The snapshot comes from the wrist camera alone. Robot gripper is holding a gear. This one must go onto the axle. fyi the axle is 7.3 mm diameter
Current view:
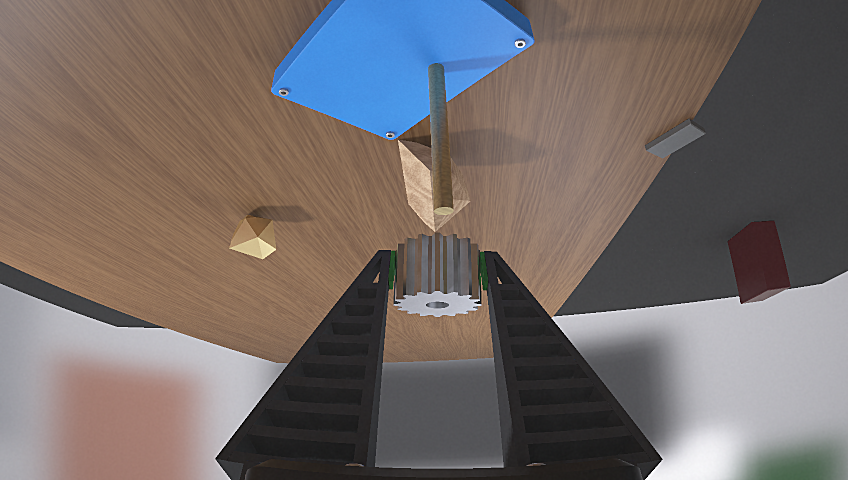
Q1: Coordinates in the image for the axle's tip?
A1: [443, 211]
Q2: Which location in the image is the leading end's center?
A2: [437, 250]
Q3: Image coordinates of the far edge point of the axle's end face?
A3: [443, 215]
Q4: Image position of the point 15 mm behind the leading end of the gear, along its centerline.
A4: [437, 290]
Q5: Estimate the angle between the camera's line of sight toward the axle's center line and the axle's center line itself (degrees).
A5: 65
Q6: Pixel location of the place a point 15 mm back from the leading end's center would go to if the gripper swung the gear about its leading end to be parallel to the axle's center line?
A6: [439, 290]
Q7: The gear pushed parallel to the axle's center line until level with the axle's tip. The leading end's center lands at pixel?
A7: [436, 214]
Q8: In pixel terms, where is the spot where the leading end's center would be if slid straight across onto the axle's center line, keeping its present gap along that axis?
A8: [445, 248]
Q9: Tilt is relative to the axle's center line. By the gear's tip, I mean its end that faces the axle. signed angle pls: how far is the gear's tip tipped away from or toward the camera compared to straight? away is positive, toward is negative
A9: +4°
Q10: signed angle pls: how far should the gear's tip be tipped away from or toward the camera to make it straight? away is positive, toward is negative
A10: -4°
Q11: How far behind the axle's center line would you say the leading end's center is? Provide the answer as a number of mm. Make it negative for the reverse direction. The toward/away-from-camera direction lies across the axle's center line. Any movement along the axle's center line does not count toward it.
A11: 2.6
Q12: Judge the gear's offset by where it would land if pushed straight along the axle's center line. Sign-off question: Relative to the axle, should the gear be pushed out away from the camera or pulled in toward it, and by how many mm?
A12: In toward the camera, 2.6 mm
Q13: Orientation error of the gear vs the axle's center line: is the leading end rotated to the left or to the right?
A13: right
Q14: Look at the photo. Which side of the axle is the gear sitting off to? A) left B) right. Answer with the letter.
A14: A
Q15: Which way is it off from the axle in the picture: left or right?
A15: Left
